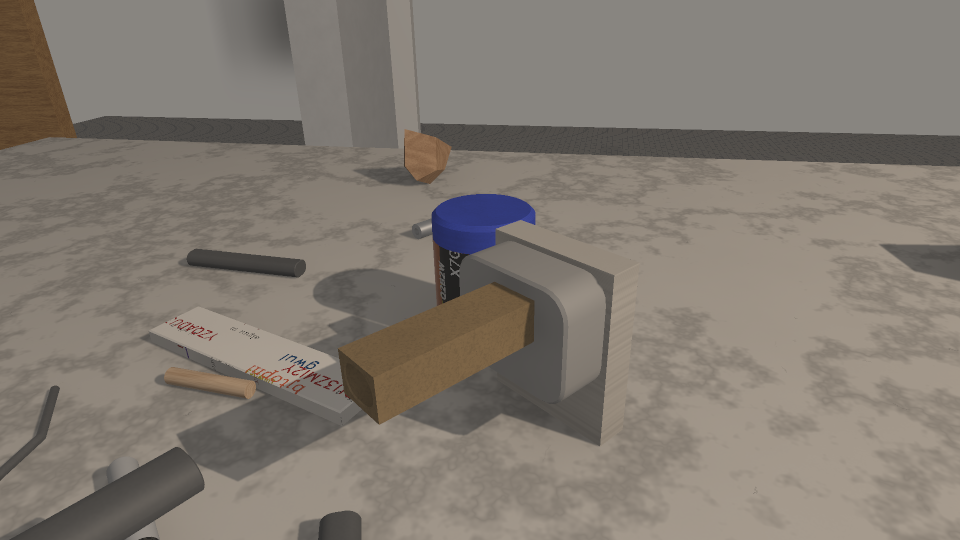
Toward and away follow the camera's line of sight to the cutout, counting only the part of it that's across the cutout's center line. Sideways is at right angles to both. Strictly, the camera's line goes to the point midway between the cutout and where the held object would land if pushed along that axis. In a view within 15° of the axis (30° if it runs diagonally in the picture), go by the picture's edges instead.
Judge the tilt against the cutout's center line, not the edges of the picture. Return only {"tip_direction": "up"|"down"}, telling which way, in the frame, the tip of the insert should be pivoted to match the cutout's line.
{"tip_direction": "down"}
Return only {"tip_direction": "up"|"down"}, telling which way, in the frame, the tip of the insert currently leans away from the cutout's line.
{"tip_direction": "up"}
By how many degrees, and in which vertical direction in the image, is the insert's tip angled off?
6° up
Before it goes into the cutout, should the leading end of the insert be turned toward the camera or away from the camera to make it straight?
toward
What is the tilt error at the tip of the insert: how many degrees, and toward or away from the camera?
8° away from the camera
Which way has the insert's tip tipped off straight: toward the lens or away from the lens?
Away from the lens, by 8°.
